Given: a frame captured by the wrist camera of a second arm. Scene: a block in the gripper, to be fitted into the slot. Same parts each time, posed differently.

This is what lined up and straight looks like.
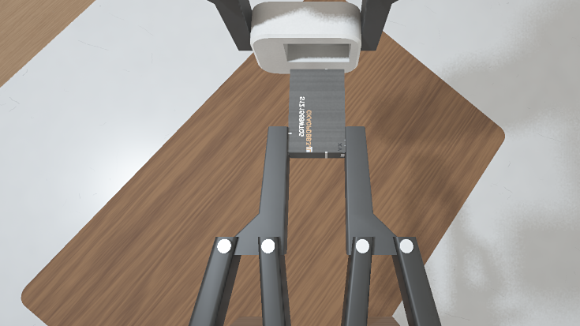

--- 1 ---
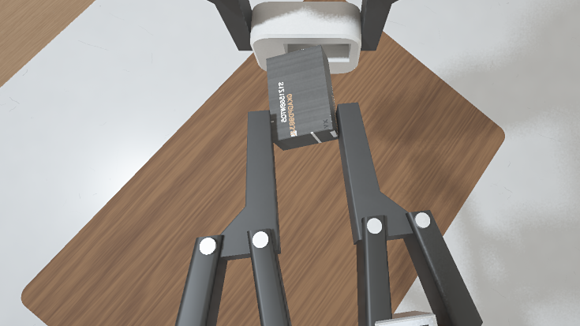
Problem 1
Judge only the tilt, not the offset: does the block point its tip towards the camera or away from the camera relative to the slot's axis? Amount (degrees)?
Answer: away, 8°
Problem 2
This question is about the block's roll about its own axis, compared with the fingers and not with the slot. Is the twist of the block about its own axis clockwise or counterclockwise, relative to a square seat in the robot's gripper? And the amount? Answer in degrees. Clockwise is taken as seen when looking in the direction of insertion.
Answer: counterclockwise, 18°
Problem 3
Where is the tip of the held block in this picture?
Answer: (297, 58)
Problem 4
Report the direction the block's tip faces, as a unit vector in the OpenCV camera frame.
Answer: [-0.12, -0.90, 0.42]
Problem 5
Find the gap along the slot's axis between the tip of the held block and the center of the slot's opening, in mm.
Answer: 8.2 mm

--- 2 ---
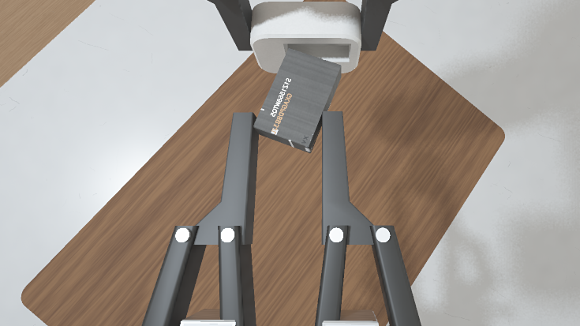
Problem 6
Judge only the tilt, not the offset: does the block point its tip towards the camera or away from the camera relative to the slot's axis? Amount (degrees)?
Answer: towards, 1°
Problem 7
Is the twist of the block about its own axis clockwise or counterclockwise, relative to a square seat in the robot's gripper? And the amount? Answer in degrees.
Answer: 0°
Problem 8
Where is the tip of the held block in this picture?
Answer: (315, 62)
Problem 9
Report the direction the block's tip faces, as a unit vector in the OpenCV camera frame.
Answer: [0.36, -0.89, 0.28]
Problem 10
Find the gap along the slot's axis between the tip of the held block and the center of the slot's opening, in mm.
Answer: 8.0 mm

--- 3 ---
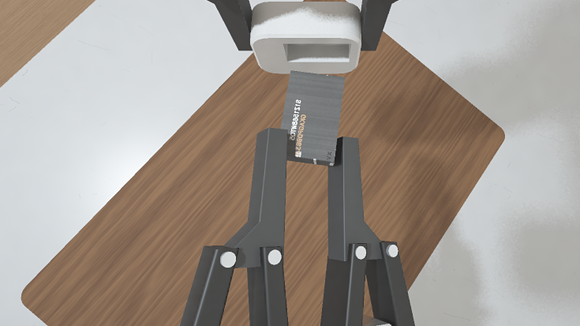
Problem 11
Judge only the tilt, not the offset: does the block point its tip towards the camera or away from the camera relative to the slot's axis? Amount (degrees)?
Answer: towards, 1°
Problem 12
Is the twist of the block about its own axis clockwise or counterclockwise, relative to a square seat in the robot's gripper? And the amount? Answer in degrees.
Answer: counterclockwise, 30°
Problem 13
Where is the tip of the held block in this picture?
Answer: (318, 78)
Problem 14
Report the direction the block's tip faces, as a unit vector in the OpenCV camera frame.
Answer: [0.13, -0.95, 0.29]
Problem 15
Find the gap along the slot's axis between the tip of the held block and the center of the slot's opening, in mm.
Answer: 12.6 mm

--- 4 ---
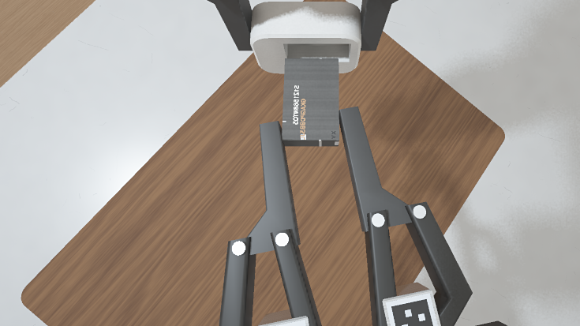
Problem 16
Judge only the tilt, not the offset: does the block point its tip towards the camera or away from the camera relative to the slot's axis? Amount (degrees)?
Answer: 0°
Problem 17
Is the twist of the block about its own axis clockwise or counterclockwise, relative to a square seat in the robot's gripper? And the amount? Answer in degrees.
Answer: 0°
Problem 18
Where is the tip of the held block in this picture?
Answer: (312, 63)
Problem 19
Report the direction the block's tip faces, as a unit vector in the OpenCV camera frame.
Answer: [0.00, -0.95, 0.31]
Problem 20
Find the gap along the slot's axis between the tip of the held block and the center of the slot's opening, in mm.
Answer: 5.1 mm

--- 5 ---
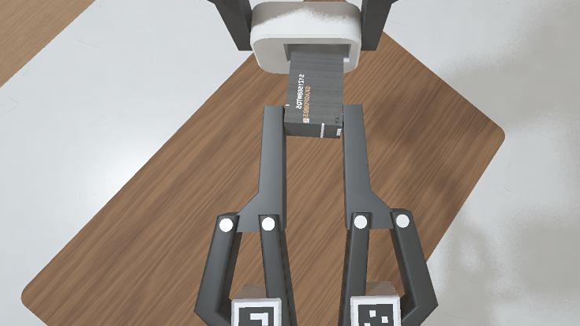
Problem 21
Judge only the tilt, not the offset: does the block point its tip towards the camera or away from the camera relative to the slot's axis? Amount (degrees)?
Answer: away, 13°
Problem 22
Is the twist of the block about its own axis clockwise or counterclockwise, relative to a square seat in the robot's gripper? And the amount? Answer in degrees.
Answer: clockwise, 4°
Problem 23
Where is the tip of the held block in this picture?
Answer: (317, 60)
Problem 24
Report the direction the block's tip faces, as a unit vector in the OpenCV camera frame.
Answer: [0.04, -0.85, 0.52]
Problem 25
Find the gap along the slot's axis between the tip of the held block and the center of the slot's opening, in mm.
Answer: 2.2 mm

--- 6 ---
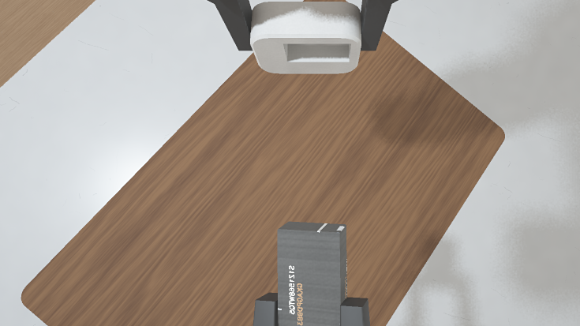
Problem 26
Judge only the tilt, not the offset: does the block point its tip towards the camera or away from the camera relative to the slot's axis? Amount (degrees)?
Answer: towards, 16°
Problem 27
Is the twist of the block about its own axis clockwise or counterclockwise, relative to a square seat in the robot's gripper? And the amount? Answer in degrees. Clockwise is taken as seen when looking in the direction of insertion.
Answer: 0°
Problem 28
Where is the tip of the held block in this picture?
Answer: (312, 226)
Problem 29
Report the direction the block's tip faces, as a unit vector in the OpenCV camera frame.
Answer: [-0.01, -1.00, 0.04]
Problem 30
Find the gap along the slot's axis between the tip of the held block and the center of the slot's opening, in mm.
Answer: 71.7 mm

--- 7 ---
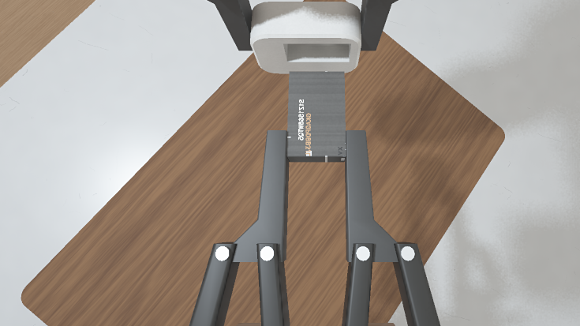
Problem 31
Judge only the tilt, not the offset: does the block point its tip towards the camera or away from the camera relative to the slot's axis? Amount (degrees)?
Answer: 0°
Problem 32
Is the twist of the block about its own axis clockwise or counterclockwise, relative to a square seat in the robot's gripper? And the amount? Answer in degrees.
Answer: 0°
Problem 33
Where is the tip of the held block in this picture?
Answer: (317, 76)
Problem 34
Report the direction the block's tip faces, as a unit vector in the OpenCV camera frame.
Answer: [0.00, -0.95, 0.31]
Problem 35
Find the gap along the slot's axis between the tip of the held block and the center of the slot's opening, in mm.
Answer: 12.0 mm
